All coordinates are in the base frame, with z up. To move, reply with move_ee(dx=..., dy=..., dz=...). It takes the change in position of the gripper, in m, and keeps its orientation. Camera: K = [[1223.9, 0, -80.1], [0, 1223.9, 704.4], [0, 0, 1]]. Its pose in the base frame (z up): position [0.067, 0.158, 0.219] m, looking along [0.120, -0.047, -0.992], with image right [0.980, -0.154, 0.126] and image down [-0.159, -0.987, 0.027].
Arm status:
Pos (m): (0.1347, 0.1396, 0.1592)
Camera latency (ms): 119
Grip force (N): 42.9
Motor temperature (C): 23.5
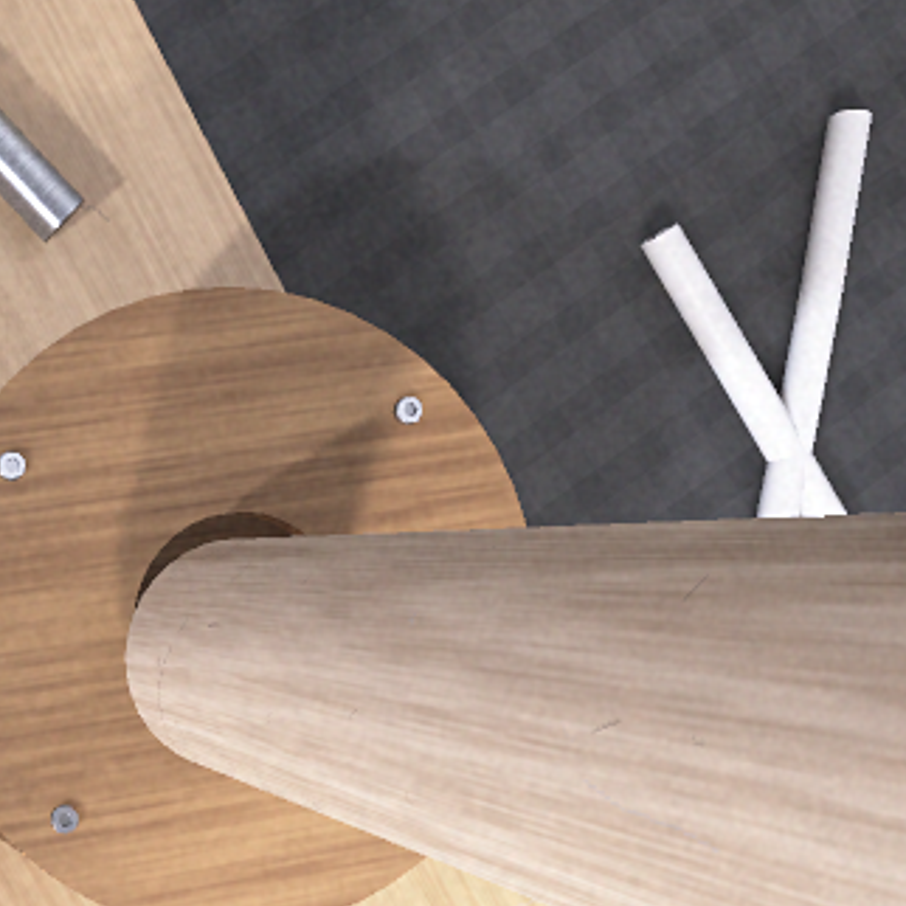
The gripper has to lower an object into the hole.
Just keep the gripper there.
move_ee(dx=0.0000, dy=0.0000, dz=0.0000)
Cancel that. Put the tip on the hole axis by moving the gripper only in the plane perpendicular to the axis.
move_ee(dx=0.0062, dy=0.0037, dz=0.0000)
